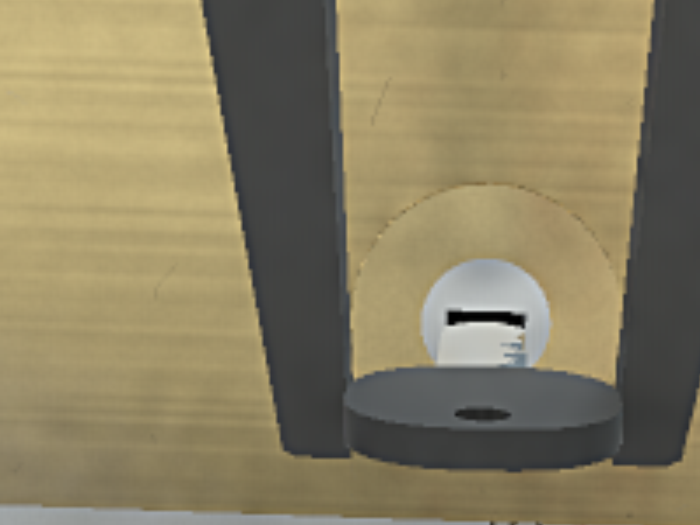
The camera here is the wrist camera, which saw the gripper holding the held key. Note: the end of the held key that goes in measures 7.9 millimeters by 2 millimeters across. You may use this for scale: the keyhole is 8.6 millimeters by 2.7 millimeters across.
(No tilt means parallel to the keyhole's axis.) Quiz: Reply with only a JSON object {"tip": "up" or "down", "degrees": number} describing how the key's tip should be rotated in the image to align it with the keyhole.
{"tip": "up", "degrees": 2}
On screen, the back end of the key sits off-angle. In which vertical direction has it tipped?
Up
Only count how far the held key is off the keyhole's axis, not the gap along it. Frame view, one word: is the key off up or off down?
up
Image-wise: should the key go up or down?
Down
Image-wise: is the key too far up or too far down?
Too far up
